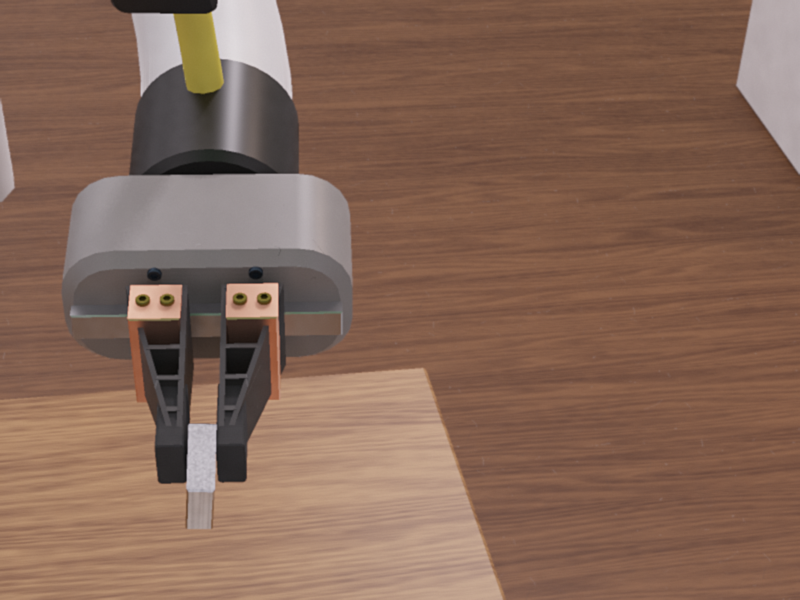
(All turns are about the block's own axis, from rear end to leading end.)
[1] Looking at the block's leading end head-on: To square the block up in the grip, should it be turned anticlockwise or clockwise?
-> anticlockwise

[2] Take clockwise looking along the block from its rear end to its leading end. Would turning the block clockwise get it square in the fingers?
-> yes
